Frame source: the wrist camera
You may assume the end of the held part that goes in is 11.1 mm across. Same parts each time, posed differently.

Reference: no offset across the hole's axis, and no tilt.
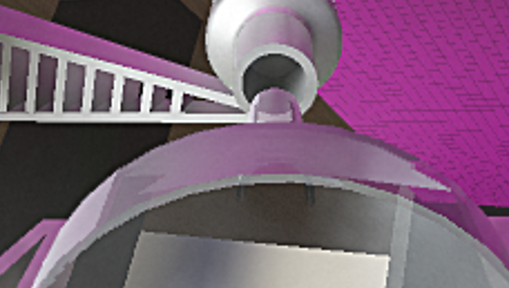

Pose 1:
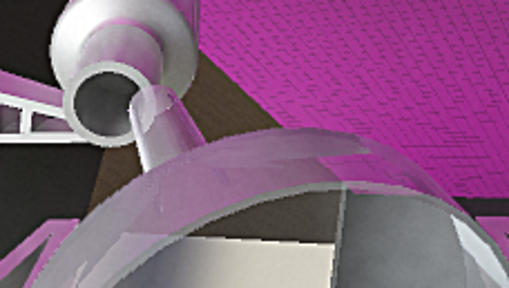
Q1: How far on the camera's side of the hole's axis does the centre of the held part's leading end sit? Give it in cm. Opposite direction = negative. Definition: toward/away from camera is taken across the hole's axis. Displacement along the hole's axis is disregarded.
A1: 0.3
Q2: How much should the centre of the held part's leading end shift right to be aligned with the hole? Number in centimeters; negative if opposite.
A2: -0.8
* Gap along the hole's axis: 0.4 cm

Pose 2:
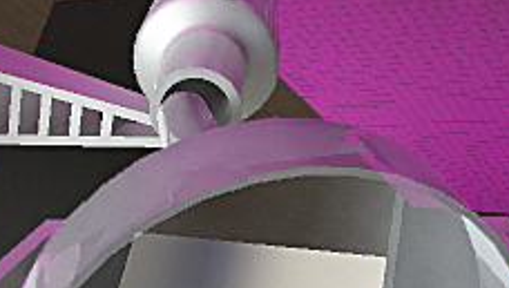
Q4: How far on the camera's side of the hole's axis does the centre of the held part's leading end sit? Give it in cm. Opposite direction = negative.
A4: 0.0
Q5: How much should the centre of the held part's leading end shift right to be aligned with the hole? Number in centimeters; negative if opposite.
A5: 0.2
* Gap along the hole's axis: 0.2 cm

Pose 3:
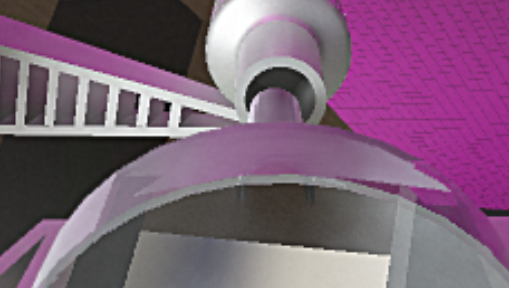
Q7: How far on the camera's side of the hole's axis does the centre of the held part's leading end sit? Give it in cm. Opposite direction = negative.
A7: -0.1
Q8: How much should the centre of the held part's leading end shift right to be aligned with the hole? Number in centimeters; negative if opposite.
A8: 0.1
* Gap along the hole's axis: 0.2 cm

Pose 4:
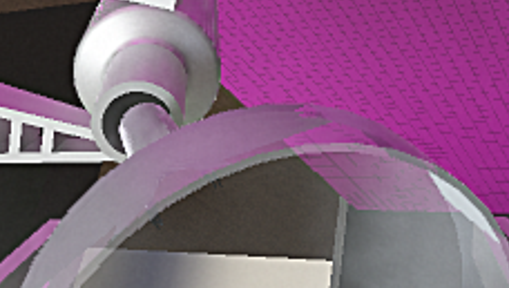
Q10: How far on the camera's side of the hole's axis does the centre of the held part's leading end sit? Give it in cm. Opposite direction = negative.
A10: 0.1
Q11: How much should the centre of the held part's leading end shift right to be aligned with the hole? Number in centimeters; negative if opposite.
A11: -0.1
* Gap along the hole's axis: 0.3 cm
